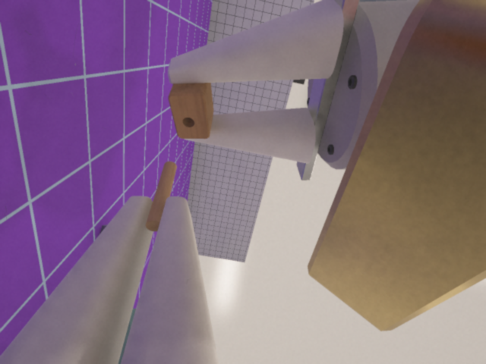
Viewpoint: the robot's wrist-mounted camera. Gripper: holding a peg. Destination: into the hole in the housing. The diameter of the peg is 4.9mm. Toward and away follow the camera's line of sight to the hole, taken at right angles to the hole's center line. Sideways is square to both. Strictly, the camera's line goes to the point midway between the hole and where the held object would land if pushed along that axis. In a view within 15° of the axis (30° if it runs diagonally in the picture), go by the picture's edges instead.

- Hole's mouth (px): (188, 122)
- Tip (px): (170, 166)
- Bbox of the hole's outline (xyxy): [182, 117, 194, 127]
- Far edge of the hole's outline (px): (187, 126)
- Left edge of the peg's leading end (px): (164, 164)
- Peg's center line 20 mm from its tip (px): (160, 201)
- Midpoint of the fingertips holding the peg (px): (162, 206)
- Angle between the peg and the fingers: 11°
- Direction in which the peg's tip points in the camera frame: [-0.06, -0.62, 0.78]

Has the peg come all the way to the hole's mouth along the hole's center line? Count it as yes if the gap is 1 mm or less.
No
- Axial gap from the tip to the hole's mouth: 24 mm
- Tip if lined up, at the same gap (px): (178, 161)
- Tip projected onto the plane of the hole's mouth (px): (181, 127)

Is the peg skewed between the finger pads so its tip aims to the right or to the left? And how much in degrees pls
5° left

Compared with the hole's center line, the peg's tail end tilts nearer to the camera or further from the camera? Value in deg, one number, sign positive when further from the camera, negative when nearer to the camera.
-11

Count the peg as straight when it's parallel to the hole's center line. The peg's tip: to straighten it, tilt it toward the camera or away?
Toward, by 11°.

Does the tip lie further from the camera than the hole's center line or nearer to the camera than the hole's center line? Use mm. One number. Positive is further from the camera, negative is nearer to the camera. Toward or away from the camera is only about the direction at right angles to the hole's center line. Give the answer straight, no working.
4

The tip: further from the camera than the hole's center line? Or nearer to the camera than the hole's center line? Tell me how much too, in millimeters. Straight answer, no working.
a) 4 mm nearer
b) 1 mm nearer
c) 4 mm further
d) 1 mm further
c
